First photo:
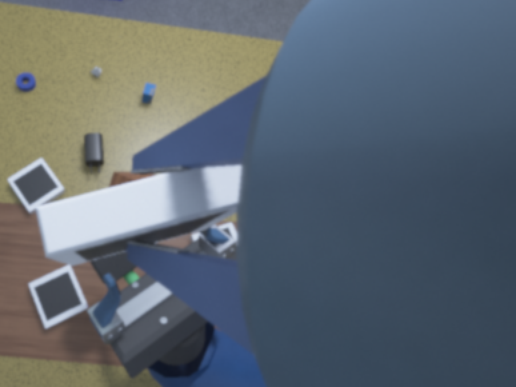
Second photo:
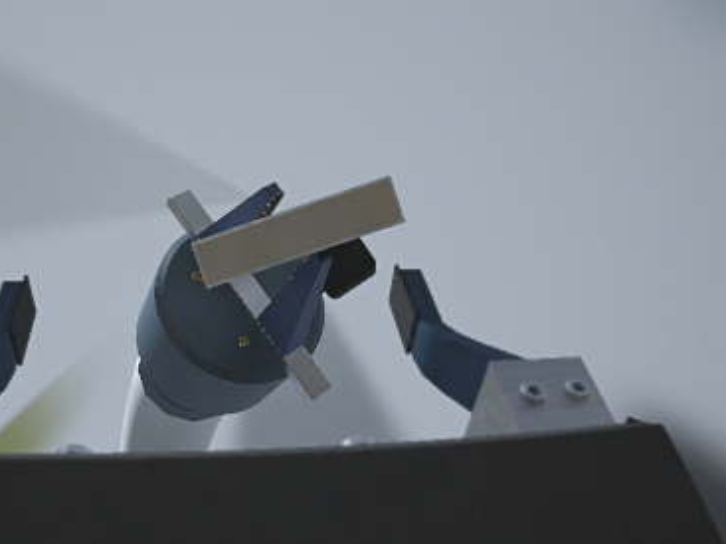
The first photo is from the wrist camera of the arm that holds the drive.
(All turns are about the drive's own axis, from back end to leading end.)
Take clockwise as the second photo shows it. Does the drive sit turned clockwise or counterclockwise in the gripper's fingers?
clockwise

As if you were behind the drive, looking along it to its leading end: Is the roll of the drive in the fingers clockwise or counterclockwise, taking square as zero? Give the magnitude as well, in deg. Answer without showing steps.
18° counterclockwise
